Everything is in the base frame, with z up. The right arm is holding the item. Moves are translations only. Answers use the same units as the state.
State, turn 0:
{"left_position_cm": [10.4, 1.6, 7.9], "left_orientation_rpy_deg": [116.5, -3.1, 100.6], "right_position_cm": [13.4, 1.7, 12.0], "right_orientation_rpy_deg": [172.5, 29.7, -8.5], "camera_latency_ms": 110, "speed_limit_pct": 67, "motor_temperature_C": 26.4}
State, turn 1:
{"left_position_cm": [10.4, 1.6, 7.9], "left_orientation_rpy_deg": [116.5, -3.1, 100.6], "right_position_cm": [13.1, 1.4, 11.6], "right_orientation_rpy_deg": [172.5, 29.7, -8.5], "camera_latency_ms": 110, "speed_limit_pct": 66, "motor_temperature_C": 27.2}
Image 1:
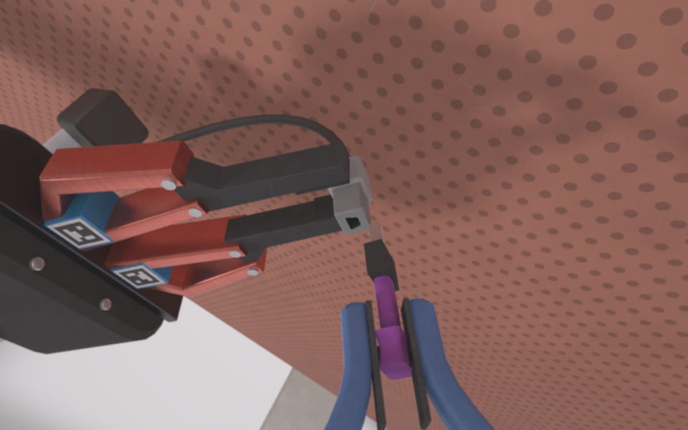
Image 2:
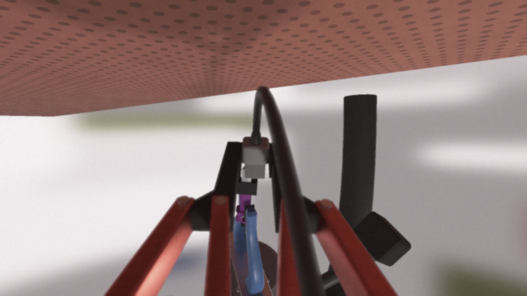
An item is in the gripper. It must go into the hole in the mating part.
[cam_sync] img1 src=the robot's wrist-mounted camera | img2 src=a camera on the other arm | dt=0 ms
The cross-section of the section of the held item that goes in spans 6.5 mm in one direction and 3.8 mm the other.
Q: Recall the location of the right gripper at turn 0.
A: [13.4, 1.7, 12.0]
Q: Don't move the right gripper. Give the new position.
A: [13.1, 1.4, 11.6]
